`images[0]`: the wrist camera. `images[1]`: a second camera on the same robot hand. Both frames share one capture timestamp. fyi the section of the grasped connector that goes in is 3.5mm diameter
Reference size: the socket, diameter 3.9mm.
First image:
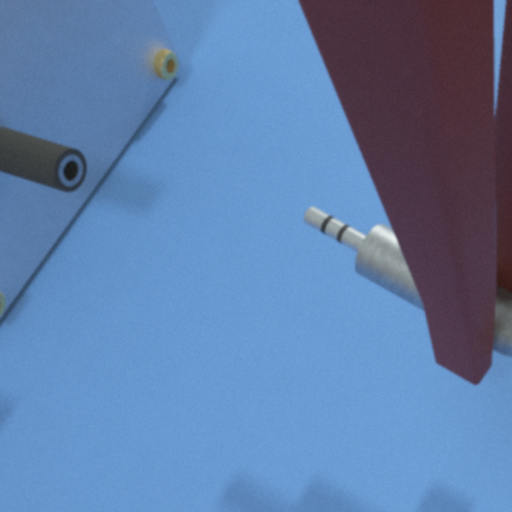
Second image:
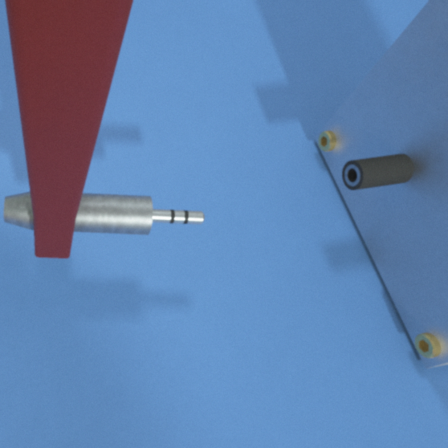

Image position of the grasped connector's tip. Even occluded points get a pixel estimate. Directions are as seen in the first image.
(307, 214)
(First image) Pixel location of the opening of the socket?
(70, 170)
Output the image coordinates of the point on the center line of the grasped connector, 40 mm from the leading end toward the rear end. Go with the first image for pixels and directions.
(496, 318)
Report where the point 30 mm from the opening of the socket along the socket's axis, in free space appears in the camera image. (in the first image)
(217, 216)
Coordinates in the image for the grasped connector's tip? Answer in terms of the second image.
(203, 217)
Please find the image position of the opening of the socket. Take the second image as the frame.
(352, 175)
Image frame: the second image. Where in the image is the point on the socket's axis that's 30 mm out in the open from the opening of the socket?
(249, 189)
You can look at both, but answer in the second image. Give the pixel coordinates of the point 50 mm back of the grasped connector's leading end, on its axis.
(7, 209)
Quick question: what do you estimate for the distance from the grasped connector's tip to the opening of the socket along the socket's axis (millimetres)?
44.8 mm
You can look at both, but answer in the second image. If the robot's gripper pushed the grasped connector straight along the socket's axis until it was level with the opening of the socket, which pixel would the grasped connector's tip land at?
(361, 194)
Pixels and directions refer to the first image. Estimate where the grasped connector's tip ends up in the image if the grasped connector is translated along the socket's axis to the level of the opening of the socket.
(89, 146)
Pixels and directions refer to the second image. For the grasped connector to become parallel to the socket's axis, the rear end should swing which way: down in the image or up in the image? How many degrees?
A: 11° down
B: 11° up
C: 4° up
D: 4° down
A
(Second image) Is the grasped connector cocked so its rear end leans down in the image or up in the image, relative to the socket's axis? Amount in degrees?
up, 11°
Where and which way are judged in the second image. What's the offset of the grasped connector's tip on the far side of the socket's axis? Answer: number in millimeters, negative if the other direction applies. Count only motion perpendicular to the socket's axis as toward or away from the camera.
-2.5
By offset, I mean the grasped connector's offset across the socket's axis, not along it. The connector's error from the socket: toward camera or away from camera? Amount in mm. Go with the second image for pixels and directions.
Toward camera, 2.5 mm.
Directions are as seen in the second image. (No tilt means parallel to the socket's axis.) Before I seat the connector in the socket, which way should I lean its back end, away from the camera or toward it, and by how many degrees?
Toward the camera, by 6 degrees.
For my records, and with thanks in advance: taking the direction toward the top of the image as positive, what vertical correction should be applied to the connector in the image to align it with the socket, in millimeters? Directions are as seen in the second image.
+5.5 mm
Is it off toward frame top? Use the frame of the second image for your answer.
No
